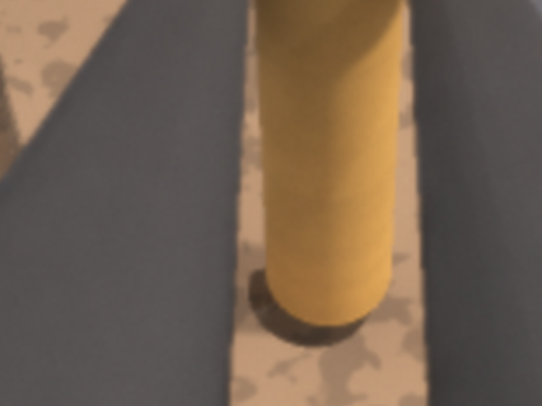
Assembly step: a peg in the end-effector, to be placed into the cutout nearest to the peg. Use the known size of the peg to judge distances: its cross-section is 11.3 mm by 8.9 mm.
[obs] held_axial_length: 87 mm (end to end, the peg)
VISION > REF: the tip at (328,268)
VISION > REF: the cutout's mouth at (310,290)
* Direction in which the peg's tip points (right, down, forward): [0.00, 0.65, 0.76]
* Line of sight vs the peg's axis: 29°
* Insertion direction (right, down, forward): [-0.09, 0.67, 0.74]
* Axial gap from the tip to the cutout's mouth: 2.8 mm
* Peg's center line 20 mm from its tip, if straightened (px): (349,144)
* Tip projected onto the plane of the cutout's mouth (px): (326,284)

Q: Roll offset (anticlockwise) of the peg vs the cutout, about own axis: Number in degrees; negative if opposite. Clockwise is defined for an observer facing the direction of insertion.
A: -19

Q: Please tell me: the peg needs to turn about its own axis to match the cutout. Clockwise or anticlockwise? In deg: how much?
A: 19° anticlockwise

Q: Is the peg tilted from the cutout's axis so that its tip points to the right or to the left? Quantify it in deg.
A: 5° right

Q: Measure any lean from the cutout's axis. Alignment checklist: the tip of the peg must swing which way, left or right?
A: left

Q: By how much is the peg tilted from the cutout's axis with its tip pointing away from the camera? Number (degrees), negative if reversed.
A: 2

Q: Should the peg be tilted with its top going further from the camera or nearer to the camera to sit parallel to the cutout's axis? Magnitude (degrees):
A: 2° further
